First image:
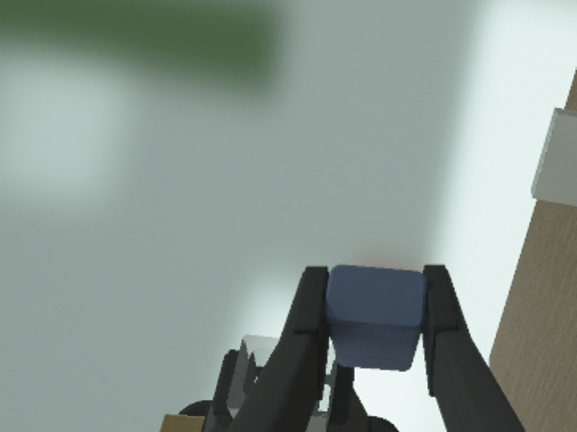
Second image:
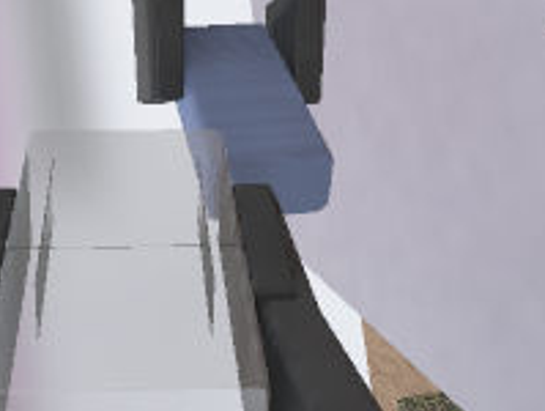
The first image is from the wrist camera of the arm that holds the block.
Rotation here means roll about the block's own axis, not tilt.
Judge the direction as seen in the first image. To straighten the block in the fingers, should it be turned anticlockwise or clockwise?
anticlockwise
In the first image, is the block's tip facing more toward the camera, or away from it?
away
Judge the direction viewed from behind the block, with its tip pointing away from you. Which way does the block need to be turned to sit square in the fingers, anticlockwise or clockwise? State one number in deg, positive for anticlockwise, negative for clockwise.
+6
